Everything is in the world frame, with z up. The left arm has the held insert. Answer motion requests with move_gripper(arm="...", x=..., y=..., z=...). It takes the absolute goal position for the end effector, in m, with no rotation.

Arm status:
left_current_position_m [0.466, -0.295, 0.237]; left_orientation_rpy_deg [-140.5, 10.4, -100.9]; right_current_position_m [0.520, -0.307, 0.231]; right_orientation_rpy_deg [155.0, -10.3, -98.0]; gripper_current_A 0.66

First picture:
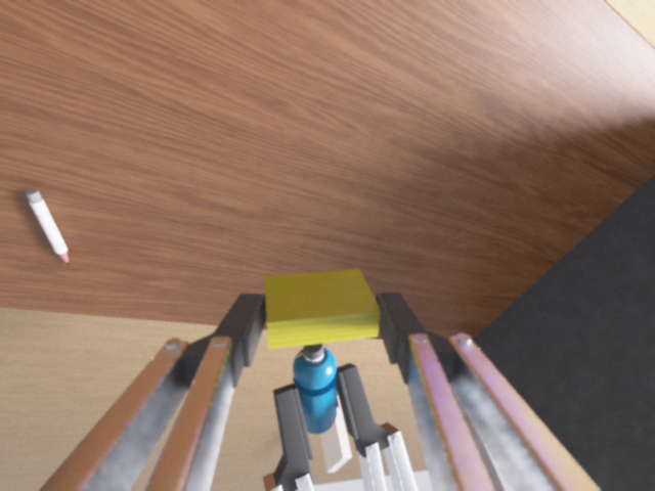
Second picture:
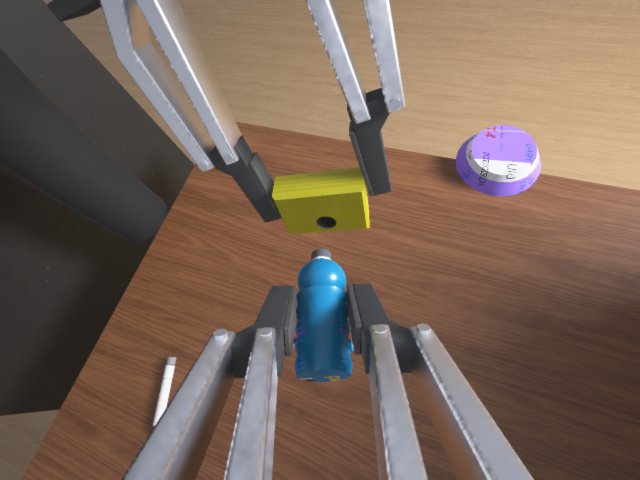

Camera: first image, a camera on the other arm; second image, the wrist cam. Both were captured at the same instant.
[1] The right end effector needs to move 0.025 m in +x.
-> move_gripper(arm="right", x=0.545, y=-0.307, z=0.231)
